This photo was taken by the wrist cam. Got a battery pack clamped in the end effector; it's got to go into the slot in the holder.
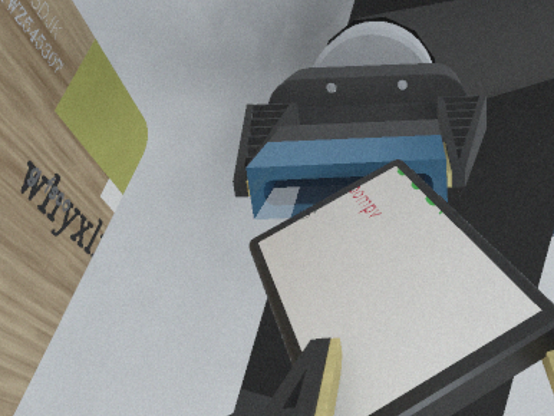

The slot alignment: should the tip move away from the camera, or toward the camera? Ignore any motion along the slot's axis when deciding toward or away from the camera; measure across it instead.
toward
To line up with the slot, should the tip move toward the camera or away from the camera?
toward
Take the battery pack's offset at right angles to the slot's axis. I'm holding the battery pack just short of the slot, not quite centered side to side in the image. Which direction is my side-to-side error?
Leftward.
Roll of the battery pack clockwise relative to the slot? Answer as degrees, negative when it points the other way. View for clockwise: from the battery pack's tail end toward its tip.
-22
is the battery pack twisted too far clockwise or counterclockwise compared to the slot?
counterclockwise
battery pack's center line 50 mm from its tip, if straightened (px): [307, 273]
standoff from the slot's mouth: 1.52 cm
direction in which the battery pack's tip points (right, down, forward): [-0.39, -0.45, 0.81]
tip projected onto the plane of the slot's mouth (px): [334, 192]
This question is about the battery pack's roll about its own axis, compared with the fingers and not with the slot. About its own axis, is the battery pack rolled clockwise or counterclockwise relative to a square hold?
counterclockwise
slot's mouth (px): [349, 189]
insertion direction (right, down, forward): [-0.05, -0.39, 0.92]
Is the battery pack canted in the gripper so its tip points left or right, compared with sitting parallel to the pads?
left
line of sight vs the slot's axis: 17°
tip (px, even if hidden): [329, 207]
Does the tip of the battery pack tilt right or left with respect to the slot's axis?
left
